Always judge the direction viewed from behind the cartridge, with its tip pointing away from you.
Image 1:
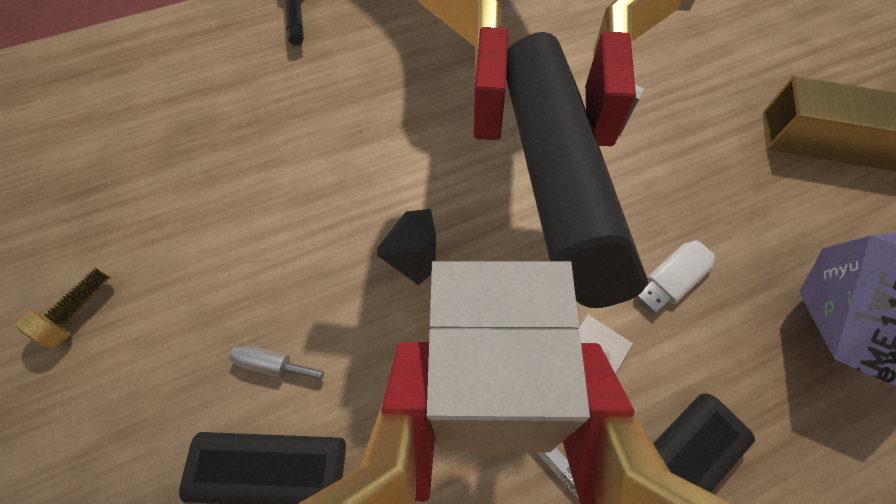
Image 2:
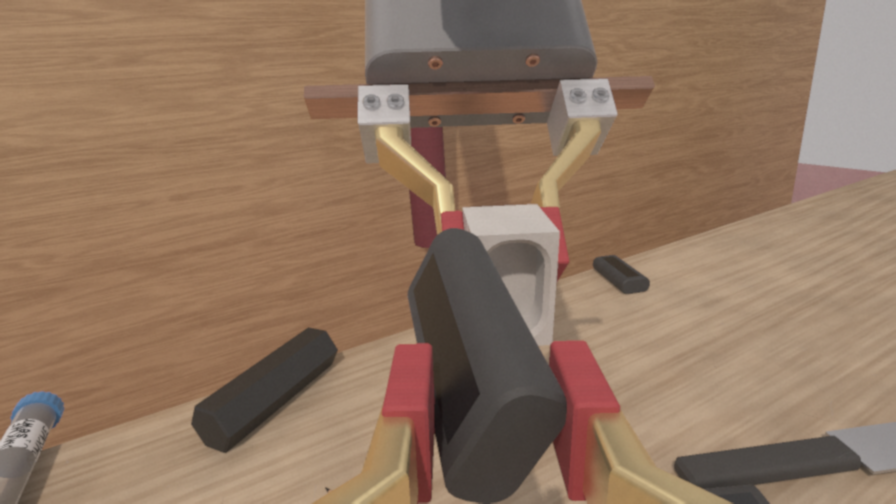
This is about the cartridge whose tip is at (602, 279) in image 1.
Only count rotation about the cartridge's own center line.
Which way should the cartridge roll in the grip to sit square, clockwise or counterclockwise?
counterclockwise
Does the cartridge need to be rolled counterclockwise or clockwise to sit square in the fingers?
counterclockwise
